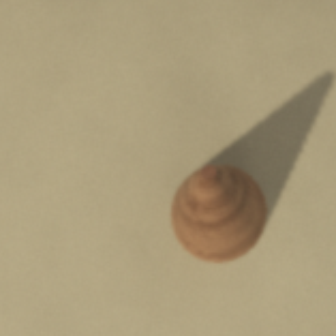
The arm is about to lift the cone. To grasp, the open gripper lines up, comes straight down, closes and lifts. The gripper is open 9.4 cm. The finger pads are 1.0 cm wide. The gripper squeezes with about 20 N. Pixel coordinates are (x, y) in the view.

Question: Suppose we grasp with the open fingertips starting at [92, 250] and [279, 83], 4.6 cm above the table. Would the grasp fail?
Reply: Yes
